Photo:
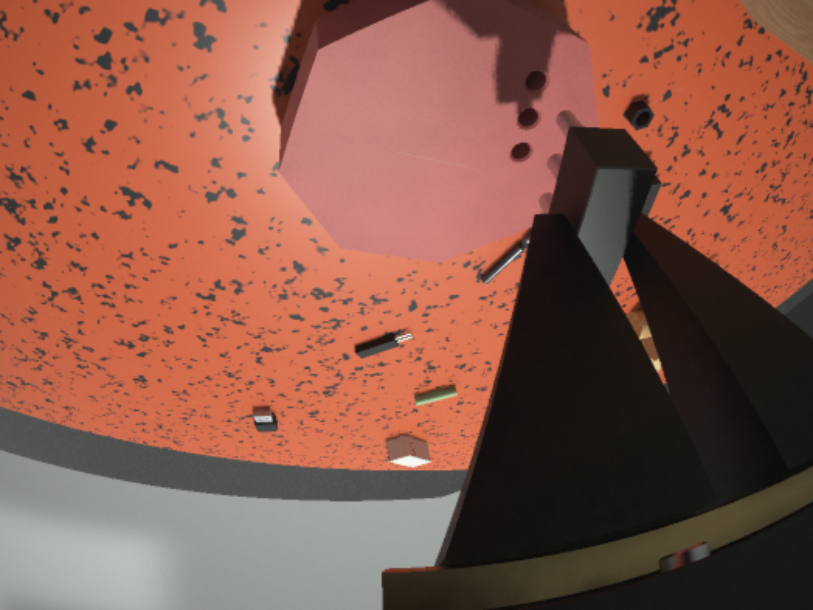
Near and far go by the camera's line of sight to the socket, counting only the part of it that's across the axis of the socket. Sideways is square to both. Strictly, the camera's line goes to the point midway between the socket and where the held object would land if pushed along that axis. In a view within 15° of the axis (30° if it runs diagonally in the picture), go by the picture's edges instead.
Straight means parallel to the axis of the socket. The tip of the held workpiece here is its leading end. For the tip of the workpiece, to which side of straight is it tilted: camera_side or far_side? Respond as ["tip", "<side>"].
["tip", "far_side"]
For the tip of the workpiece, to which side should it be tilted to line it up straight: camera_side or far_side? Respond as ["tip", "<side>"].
["tip", "camera_side"]
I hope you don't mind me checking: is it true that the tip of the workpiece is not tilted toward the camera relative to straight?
Yes
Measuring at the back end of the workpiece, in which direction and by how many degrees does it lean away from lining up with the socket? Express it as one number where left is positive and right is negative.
+2°
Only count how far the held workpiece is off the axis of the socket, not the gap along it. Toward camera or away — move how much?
1.3 mm away from the camera.
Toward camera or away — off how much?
1.3 mm toward the camera.
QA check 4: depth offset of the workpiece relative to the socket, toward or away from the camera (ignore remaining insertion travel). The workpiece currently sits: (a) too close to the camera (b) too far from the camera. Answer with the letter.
a
